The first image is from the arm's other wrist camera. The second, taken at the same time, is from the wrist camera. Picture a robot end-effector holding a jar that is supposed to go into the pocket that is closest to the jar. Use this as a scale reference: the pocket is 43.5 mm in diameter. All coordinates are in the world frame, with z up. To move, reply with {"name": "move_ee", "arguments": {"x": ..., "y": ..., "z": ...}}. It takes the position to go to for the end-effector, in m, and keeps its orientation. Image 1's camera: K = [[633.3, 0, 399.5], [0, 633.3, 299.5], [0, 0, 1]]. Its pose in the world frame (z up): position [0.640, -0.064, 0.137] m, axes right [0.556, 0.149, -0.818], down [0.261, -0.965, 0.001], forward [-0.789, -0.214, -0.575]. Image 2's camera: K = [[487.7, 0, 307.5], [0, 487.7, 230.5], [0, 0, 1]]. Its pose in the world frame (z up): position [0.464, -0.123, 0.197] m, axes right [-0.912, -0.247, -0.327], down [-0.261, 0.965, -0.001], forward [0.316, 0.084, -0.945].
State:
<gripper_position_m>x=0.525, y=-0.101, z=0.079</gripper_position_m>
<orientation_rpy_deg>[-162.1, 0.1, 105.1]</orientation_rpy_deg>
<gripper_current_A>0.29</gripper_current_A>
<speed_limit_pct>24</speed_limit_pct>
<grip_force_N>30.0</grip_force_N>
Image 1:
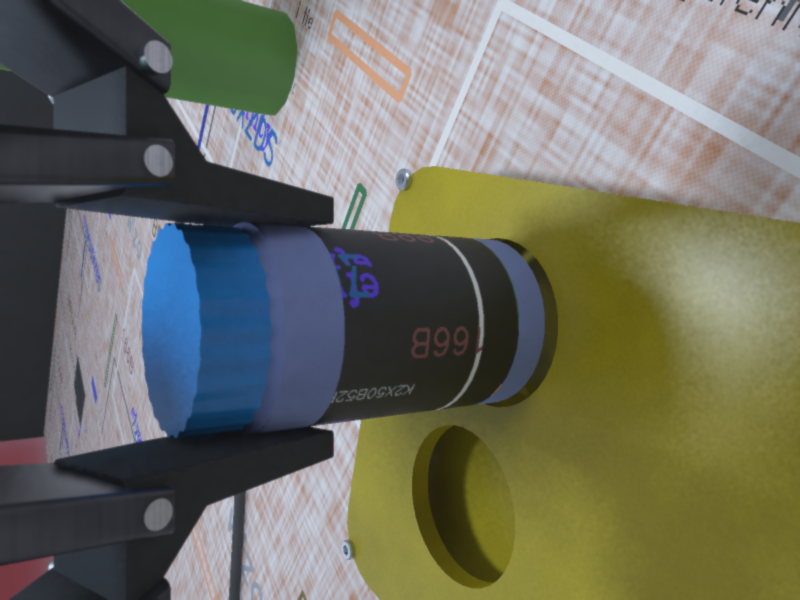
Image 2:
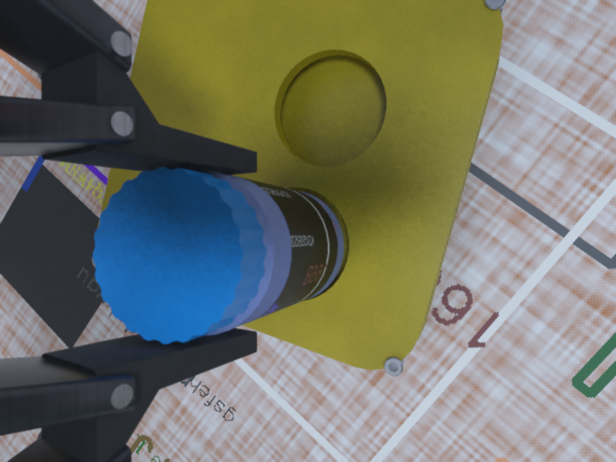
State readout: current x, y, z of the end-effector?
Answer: x=0.525, y=-0.101, z=0.079
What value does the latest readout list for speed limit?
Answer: 24%
